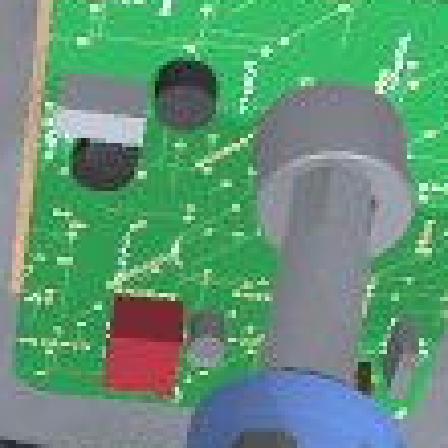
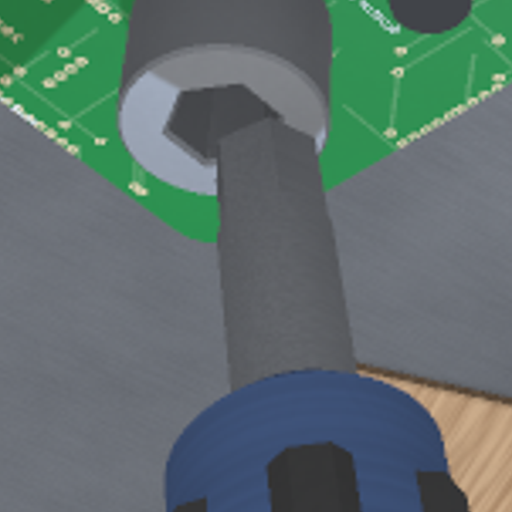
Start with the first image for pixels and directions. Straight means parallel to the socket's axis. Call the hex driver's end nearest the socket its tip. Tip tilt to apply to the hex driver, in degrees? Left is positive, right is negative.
+8.6°

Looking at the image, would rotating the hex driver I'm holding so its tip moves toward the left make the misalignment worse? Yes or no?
No

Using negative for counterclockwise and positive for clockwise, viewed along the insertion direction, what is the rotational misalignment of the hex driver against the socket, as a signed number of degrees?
-13.8°

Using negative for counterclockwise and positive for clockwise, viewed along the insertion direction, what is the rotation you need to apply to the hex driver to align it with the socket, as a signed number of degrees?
+13.8°

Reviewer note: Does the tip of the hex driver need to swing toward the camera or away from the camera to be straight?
The tip needs to swing 2.9° toward the camera.

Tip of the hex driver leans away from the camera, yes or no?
Yes

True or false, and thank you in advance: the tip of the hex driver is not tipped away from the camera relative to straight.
False

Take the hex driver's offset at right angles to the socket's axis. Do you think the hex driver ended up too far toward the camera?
Yes
